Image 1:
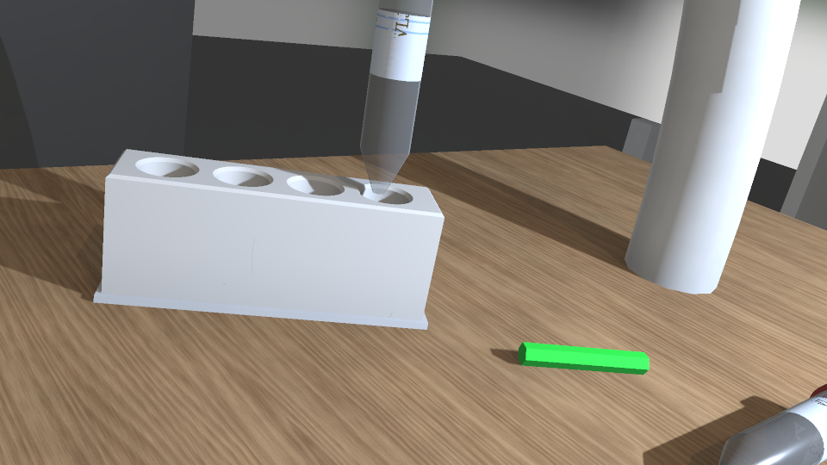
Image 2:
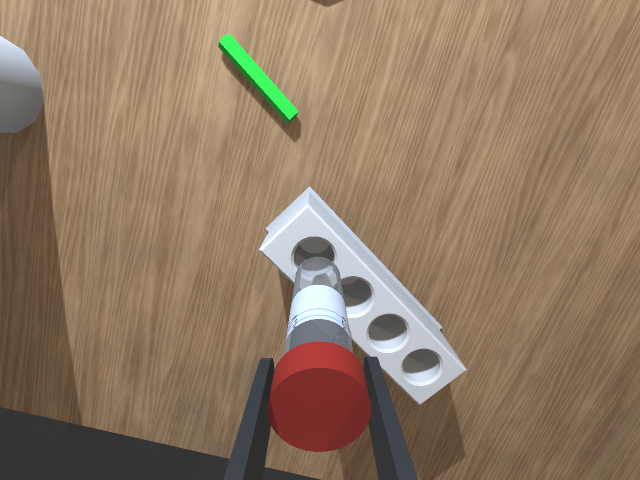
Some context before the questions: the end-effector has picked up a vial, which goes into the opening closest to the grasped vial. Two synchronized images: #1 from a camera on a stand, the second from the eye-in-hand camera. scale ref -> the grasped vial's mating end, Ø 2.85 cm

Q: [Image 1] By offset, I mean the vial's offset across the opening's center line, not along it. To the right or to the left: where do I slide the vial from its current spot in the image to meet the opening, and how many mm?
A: To the right, 3.9 mm
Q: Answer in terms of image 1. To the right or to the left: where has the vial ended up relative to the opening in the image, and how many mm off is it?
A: To the left, 3.9 mm
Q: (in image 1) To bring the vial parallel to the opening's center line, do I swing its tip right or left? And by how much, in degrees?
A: 2° left
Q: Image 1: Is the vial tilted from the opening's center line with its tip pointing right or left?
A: Right
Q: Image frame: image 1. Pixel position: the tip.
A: (378, 192)
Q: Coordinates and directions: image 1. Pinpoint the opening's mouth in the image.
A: (385, 193)
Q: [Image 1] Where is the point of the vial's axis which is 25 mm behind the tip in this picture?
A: (384, 150)
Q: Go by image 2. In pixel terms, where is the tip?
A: (317, 263)
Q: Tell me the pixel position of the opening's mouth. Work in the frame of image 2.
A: (314, 259)
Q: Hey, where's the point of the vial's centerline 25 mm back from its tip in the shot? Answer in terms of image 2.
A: (317, 277)
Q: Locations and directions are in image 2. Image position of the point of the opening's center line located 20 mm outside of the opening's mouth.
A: (314, 268)
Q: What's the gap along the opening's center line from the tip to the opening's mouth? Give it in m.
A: 0.0003 m
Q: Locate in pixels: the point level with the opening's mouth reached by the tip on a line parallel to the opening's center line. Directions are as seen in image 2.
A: (317, 263)
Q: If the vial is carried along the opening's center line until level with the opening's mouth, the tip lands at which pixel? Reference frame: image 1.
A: (378, 192)
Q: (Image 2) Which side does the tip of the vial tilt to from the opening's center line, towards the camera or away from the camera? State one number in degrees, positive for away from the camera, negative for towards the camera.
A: -2
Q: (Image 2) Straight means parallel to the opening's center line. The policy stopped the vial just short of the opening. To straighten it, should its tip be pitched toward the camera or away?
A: Its tip should be pitched away from the camera.
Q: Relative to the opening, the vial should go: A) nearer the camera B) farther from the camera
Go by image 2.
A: A
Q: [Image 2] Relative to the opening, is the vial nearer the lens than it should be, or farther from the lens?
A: Farther
